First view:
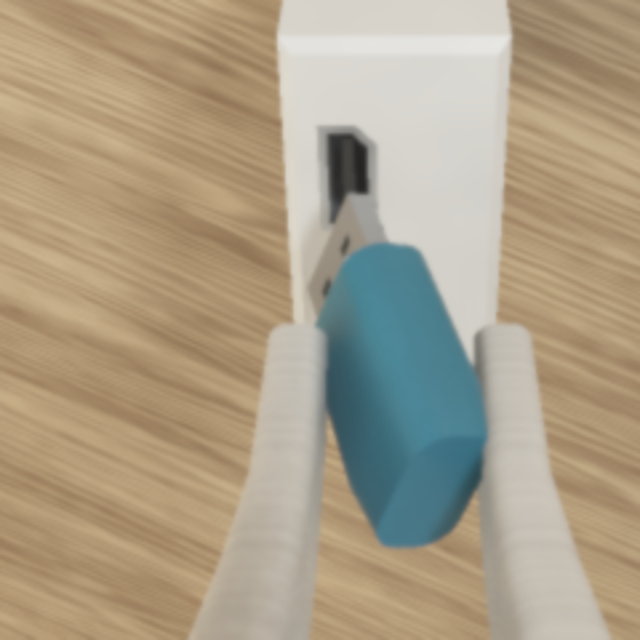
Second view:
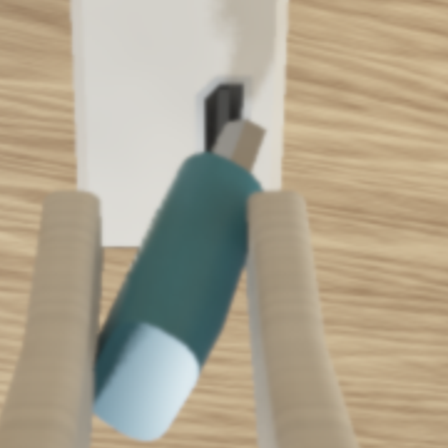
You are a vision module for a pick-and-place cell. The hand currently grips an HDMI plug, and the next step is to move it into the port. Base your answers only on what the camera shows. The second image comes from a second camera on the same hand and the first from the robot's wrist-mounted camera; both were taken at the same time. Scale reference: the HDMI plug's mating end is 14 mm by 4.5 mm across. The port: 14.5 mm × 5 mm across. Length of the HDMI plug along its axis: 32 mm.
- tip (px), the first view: [344, 240]
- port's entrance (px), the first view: [348, 178]
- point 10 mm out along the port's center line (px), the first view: [344, 241]
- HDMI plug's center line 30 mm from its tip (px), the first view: [428, 472]
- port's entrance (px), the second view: [223, 130]
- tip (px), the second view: [228, 159]
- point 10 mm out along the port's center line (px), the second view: [227, 184]
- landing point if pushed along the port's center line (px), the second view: [225, 117]
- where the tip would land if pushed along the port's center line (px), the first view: [347, 191]

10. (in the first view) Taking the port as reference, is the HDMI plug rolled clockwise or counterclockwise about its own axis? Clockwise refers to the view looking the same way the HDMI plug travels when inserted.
clockwise

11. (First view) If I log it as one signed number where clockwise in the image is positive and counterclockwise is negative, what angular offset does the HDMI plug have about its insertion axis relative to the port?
22°

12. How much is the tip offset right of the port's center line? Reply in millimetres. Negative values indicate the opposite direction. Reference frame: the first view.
-0.1

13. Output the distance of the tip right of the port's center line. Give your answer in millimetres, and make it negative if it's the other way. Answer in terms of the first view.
-0.1

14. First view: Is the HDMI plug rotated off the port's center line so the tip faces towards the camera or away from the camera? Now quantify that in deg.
away, 2 degrees

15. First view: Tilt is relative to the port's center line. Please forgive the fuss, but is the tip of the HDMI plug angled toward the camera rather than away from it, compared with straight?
No

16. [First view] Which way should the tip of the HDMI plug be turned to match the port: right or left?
Right

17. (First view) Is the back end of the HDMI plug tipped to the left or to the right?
right

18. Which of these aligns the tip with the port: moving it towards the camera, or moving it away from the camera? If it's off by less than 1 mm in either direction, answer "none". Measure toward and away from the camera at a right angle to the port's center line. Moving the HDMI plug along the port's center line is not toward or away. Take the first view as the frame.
towards

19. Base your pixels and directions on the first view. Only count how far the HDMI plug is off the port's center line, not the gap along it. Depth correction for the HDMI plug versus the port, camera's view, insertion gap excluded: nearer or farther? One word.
nearer
